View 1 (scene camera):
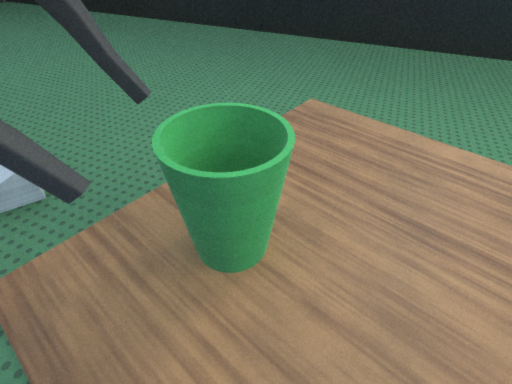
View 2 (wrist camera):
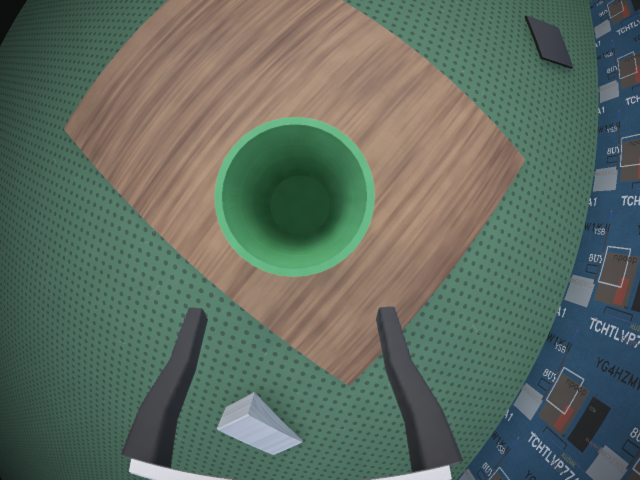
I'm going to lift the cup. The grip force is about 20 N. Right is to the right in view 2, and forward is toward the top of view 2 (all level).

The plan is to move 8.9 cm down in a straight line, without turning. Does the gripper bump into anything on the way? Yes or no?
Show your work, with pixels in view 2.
Path of the gripper's tip: (289, 316) to (297, 278)
Height above the table: 8.4 cm to -0.6 cm
After 8.2 cm, a finger hits the table at (353, 284).
Answer: Yes
